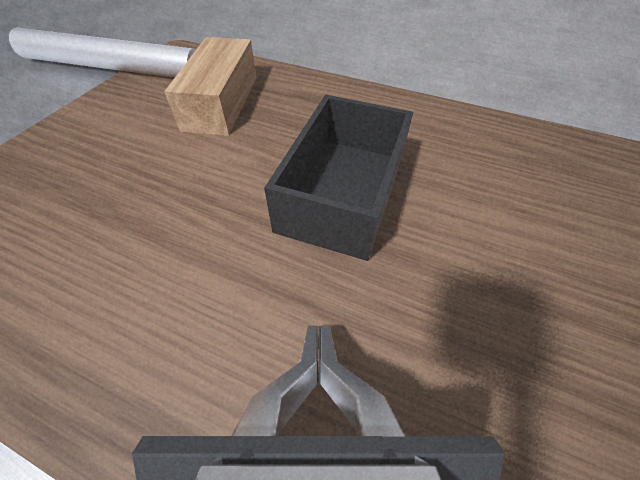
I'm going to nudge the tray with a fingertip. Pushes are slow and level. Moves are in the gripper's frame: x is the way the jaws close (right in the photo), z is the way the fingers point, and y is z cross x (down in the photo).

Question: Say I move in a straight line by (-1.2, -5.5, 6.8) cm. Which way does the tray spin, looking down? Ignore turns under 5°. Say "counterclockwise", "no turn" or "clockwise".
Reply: clockwise
